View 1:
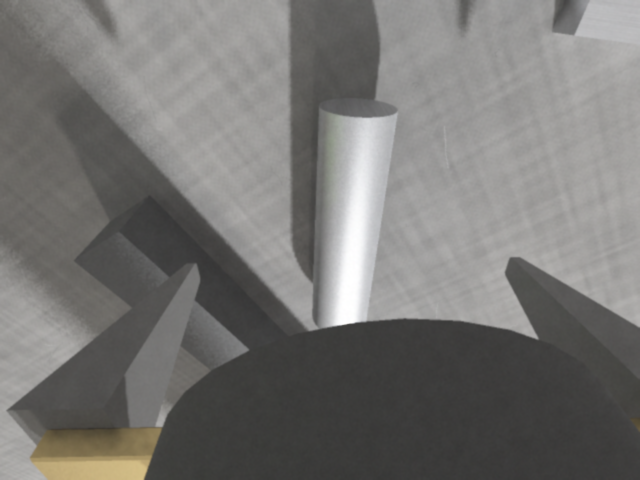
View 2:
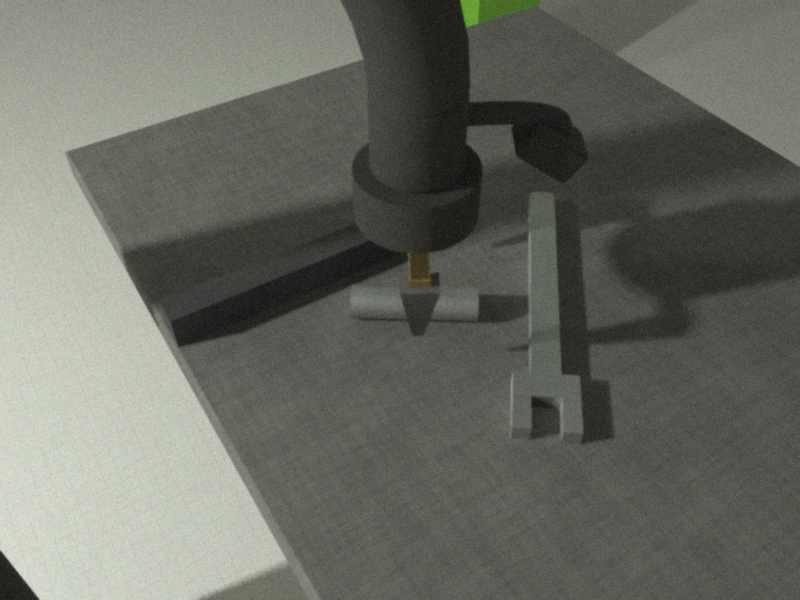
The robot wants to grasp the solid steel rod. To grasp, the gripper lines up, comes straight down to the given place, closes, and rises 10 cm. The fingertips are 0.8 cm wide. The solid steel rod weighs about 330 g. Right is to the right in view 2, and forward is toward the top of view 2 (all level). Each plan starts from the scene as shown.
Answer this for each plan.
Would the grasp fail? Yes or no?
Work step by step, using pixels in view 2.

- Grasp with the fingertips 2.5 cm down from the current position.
Open fingertips: (412, 256) and (417, 358)
Their height above the table: 1.1 cm
Way in: clear.
The fingers overlap it by 1.4 cm from their tips.
Width at the pads: 2.4 cm
Once gripped, the pads press on it head-on.
Weight: about 330 g
Center of mass: (414, 302), 0.0 cm horizontally from the middle of where it's gripped
The pads can hold that.
Answer: No

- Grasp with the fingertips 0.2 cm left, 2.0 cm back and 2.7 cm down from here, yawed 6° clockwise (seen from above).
Open fingertips: (406, 382) and (417, 276)
Their height above the table: 0.9 cm
Way in: clear.
The fingers overlap it by 1.6 cm from their tips.
Width at the pads: 2.4 cm
Once gripped, the pads press on it head-on.
Weight: about 330 g
Center of mass: (414, 302), 0.0 cm horizontally from the middle of where it's gripped
The pads can hold that.
Answer: No

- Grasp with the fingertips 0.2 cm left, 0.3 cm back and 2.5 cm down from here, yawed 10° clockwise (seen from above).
Open fingertips: (400, 360) and (420, 259)
Their height above the table: 1.1 cm
Way in: clear.
The fingers overlap it by 1.3 cm from their tips.
Width at the pads: 2.4 cm
Once gripped, the pads press on it about 5° from head-on.
Weight: about 330 g
Center of mass: (414, 302), 0.2 cm horizontally from the middle of where it's gripped
The pads can hold that.
Answer: No
